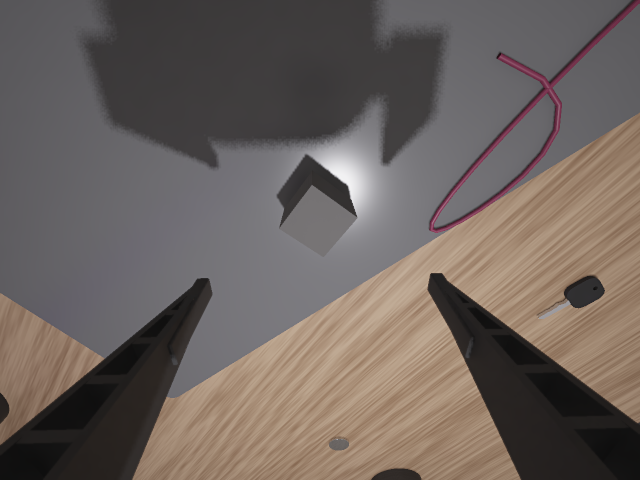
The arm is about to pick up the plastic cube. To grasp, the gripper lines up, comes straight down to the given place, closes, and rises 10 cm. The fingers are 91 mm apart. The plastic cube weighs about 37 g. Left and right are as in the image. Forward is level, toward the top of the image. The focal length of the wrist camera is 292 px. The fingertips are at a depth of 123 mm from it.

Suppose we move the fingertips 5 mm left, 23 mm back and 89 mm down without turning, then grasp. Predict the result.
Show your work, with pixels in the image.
Open fingertips: (249, 240) and (374, 237)
Their height above the table: 9 mm
Way in: clear.
The fingers overlap it by 26 mm from their tips.
They meet a corner or a slope.
That's too steep for friction to hold.
Answer: It slips out as the fingers close.
